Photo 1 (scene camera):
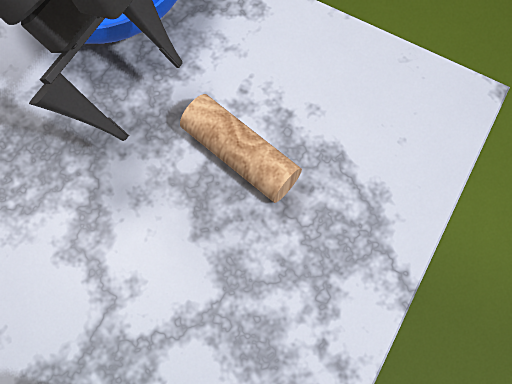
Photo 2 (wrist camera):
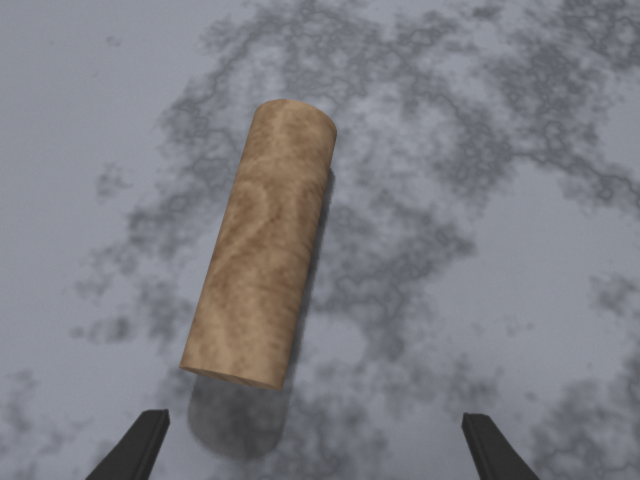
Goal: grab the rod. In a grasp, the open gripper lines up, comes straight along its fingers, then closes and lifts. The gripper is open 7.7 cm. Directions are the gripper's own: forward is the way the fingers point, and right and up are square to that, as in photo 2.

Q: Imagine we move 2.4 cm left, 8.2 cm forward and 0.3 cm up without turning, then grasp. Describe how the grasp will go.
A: It's held firmly, and lifts cleanly.
